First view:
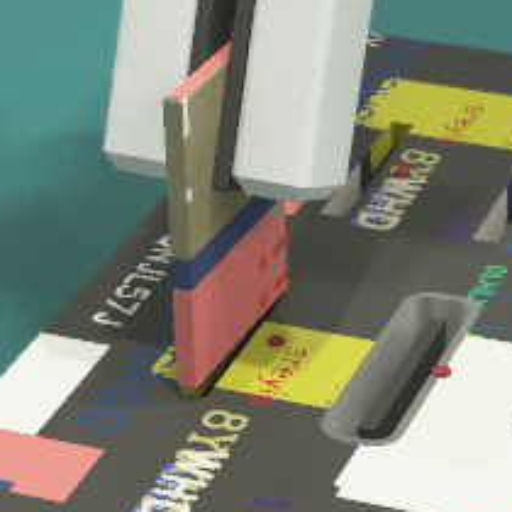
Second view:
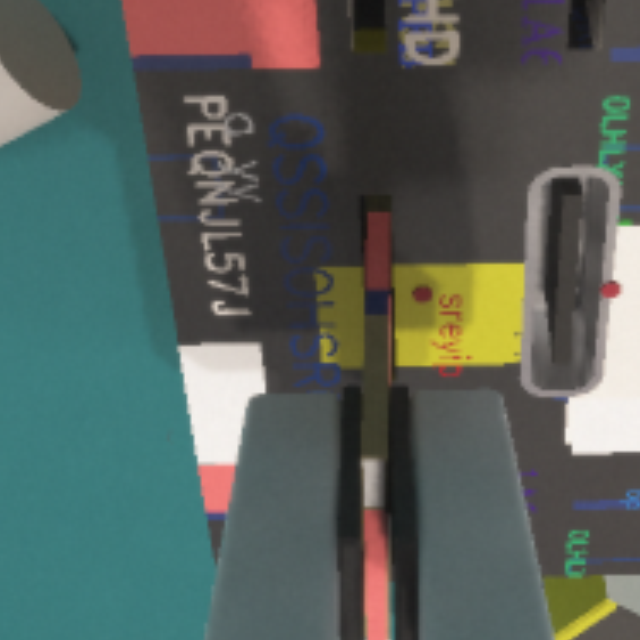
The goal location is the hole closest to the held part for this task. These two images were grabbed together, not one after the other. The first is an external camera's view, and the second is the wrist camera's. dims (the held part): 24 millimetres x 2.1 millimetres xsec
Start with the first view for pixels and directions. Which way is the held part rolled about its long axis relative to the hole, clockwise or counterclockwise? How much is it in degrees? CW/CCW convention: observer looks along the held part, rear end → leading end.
Clockwise, 1°
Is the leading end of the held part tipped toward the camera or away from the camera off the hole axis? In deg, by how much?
Toward, 3°
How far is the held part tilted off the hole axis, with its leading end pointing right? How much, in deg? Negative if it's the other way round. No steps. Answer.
0
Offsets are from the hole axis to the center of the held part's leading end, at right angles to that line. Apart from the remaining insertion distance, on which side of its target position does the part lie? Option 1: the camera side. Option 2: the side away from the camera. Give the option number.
1
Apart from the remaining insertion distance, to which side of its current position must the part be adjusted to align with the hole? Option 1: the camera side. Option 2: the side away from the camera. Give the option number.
2
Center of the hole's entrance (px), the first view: (238, 335)
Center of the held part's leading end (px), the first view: (234, 335)
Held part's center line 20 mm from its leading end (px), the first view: (227, 164)
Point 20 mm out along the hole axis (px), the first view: (231, 169)
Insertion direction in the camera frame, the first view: [0.01, 0.83, 0.55]
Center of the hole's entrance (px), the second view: (379, 293)
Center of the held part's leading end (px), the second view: (380, 308)
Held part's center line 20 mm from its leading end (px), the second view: (377, 455)
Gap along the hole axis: 0.7 mm
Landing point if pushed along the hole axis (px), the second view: (380, 303)
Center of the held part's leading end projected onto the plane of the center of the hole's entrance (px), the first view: (234, 341)
